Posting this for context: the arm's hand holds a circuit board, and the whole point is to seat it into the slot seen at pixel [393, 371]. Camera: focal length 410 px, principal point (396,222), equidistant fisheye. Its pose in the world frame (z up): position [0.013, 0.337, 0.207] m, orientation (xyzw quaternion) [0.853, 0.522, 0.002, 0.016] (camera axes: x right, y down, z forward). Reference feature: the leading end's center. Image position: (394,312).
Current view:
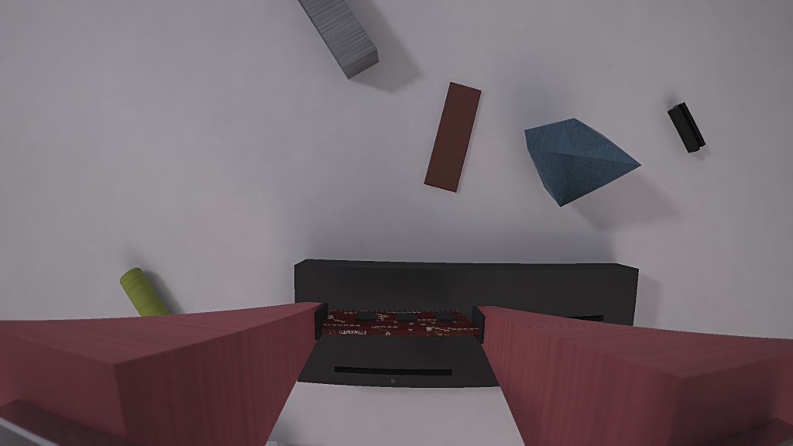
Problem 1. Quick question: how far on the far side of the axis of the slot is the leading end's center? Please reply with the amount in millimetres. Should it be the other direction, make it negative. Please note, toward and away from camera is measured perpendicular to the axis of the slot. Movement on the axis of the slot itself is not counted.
-28.8
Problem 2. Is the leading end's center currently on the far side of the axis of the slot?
no
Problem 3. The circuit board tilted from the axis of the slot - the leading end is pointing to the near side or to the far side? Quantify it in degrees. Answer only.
far side, 4 degrees
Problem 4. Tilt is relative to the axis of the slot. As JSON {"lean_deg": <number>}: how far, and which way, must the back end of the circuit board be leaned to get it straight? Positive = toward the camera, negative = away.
{"lean_deg": -4}
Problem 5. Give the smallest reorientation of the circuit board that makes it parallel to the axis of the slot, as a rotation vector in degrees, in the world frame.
[6, 1, 0]
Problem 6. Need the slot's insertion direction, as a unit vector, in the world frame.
[0.00, 0.00, -1.00]
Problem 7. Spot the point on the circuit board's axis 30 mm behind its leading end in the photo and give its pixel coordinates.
(400,329)
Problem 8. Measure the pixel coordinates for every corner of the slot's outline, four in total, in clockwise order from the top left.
(334,366), (452,369), (452,375), (334,372)
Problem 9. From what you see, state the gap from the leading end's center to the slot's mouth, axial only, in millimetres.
8.1 mm
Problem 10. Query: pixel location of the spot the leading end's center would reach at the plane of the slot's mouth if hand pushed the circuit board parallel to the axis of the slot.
(395,307)
